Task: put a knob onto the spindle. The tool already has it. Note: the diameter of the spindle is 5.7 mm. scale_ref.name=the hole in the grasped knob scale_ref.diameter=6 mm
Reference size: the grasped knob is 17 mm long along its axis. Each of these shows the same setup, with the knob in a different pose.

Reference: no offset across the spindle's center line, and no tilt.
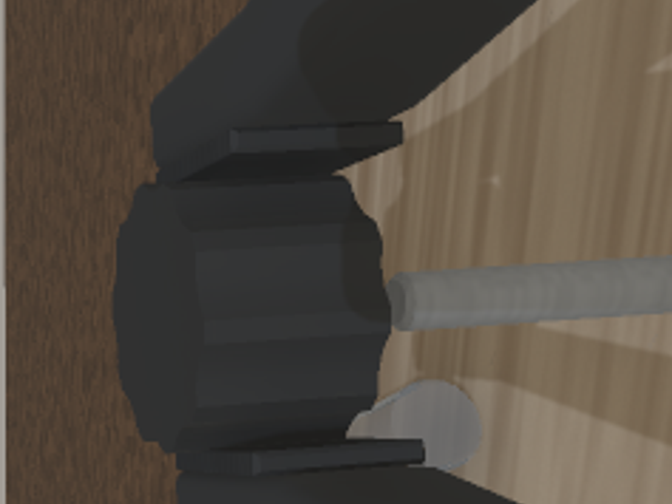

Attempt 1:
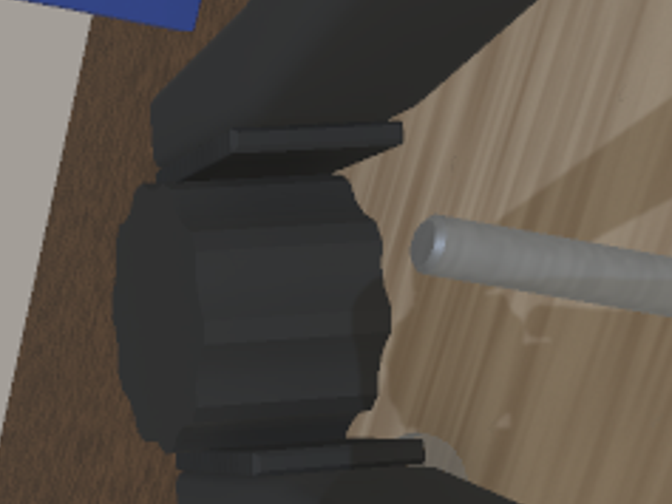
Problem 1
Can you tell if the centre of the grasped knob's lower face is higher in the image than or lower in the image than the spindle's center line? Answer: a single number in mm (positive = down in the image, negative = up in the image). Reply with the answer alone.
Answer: 8
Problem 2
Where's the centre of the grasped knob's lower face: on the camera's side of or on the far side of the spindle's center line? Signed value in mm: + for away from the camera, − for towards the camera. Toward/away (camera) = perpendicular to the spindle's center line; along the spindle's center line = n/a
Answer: 1
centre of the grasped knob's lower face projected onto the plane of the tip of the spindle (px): (400, 320)

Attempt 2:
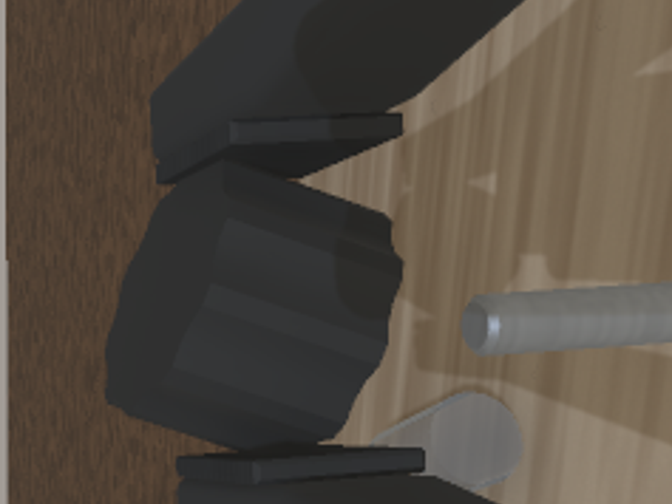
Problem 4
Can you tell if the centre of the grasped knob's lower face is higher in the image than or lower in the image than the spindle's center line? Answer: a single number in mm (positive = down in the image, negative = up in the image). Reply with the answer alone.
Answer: 0
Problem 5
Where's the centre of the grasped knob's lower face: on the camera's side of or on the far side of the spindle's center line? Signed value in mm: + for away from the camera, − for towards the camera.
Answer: 7
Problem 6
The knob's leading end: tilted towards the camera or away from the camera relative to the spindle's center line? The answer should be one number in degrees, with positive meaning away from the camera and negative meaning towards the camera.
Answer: 1
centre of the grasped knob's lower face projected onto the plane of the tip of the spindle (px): (435, 331)

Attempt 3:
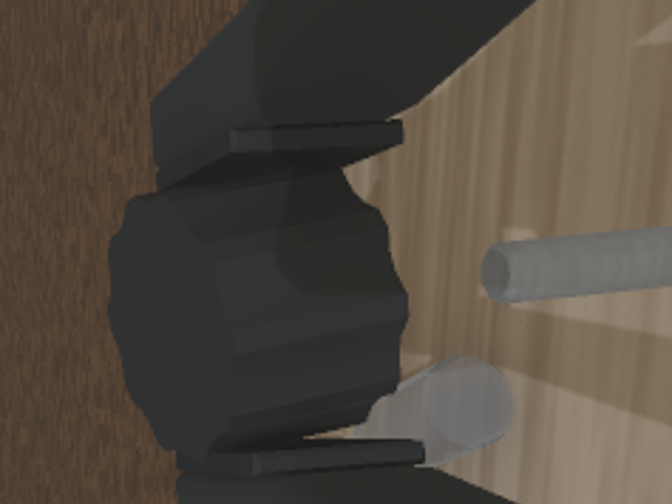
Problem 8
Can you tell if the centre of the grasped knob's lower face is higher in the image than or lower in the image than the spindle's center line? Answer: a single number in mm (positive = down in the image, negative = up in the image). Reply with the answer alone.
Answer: 0
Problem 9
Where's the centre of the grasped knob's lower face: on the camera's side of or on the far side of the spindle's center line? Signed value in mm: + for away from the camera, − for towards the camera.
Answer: 8
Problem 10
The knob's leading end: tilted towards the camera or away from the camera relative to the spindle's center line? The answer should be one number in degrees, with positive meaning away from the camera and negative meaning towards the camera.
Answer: 4
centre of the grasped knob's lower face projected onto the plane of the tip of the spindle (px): (447, 282)

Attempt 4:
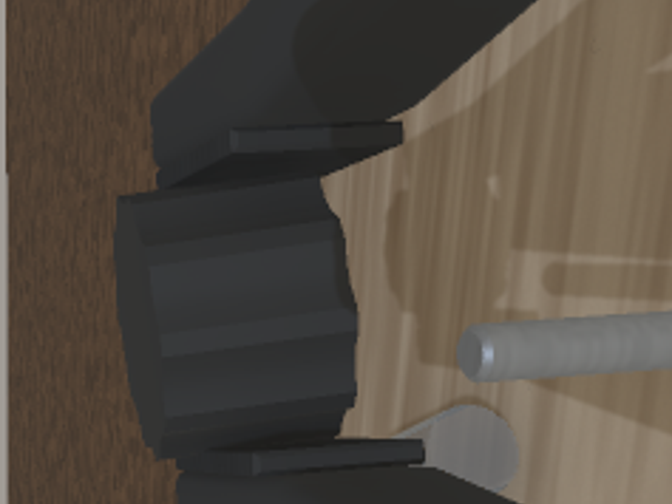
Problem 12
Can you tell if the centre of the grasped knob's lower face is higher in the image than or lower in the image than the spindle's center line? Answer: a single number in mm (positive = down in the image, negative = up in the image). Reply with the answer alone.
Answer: -6
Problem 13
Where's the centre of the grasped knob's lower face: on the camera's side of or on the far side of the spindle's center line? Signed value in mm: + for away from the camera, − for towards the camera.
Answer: 1
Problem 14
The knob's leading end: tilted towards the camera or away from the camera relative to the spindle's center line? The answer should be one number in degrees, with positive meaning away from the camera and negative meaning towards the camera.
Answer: -10
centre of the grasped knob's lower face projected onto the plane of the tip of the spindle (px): (462, 293)

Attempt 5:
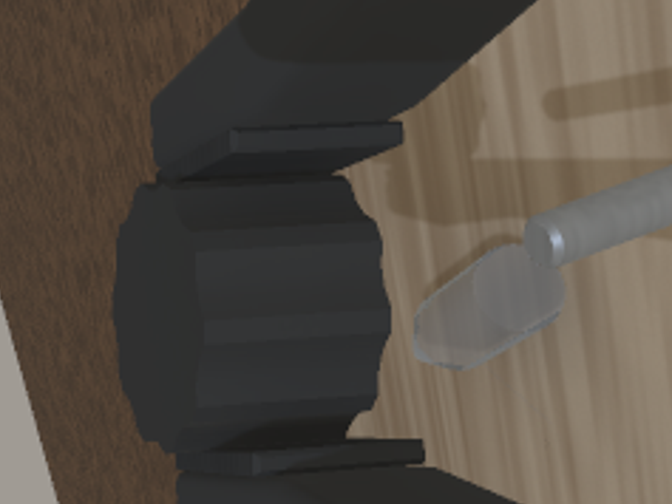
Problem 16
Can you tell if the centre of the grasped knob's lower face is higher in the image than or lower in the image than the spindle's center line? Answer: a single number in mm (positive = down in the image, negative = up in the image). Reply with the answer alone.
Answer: -2
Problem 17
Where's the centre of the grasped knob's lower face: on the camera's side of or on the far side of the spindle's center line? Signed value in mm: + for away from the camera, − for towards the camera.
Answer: -2
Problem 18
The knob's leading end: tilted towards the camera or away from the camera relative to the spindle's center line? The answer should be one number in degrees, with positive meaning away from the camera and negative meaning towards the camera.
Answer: 2
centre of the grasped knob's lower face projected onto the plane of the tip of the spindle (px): (547, 224)

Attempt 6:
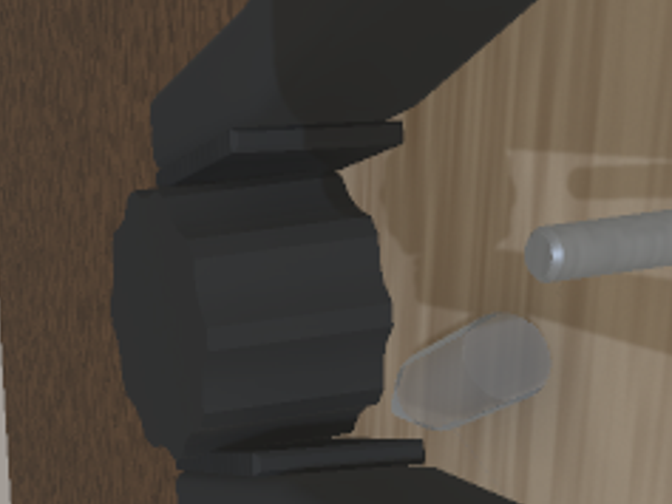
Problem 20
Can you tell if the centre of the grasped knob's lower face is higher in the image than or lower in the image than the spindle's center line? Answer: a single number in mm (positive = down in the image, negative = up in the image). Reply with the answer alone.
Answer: 2
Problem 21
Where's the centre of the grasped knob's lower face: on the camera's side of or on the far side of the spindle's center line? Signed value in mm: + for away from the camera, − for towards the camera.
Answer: -3
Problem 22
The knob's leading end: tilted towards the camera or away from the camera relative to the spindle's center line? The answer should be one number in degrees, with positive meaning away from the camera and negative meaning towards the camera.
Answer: 0
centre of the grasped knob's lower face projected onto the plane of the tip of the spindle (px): (558, 269)

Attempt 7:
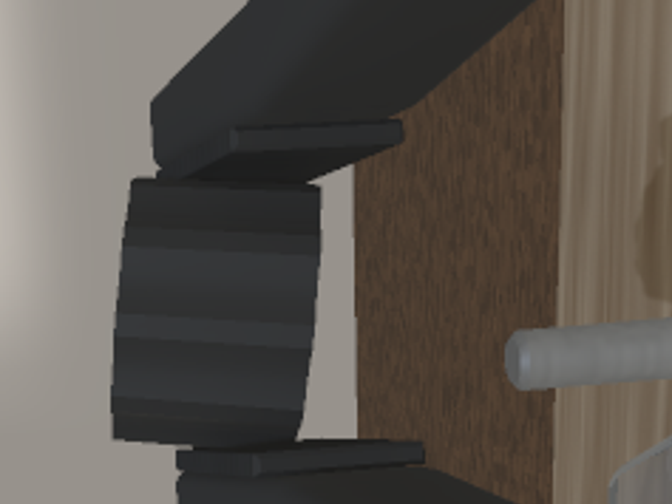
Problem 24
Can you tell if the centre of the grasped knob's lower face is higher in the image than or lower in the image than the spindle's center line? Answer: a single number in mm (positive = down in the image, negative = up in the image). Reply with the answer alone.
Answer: -6
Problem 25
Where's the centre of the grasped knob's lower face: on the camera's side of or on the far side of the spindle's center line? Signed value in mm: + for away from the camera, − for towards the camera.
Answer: -3
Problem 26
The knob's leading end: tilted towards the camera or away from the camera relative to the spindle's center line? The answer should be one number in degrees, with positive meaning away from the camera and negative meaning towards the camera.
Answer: -6
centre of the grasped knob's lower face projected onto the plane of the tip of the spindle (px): (517, 300)
